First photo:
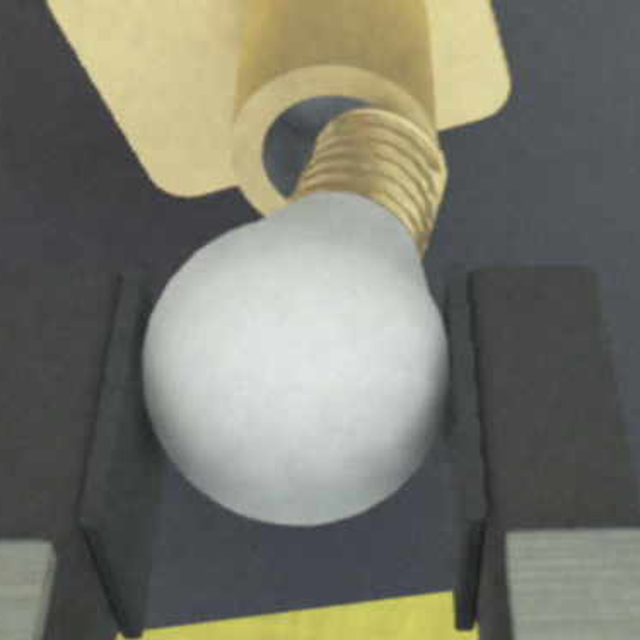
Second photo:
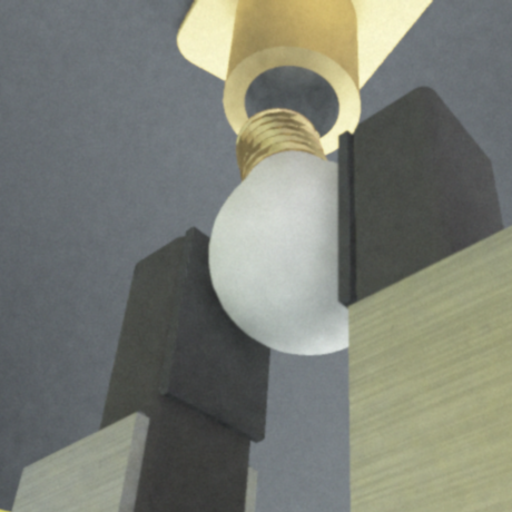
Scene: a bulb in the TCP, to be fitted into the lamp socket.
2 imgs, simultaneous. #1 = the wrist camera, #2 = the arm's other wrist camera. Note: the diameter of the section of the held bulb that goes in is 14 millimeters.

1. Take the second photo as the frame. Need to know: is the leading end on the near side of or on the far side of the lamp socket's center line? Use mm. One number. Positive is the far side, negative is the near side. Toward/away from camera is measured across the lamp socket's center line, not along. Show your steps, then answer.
The second photo: leading end at (277, 145), lamp socket at (292, 107)
The first photo: leading end at (382, 163), lamp socket at (335, 159)
Let g be the gap along the axis, d the offset away from the second photo's camera, and s the offset to the right in the second photo
s ≈ -2.0 mm
In the second photo it looks 6.2 mm out along the axis: 0.6 g + 0.8 d + 0.01 s = 6.2
In the first photo it looks 0.3 mm out along the axis: 0.59 g - 0.6 d - 0.54 s = 0.3
Solving: g = 3.7 mm, d = 5.0 mm
So: 5.0
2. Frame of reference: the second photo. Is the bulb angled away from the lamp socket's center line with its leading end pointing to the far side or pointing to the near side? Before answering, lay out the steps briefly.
If it were straight, the bulb would be seen about 40° from end-on
It's seen about 30° from end-on
Its back end leans 40 - 30 = 10° to the near side, so its leading end points to the far side
So: Far side
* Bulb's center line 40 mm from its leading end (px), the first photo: (264, 459)
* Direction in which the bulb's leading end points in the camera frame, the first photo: [0.21, -0.77, 0.60]
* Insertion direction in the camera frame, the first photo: [-0.05, -0.79, 0.61]
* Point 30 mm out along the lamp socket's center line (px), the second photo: (284, 242)
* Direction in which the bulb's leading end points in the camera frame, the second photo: [-0.25, -0.67, 0.70]
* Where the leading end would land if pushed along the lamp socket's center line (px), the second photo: (278, 130)
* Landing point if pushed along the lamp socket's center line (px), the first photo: (381, 141)
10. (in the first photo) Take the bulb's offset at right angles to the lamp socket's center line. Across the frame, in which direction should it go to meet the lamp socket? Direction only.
left
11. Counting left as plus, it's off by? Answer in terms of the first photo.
-4.9 mm
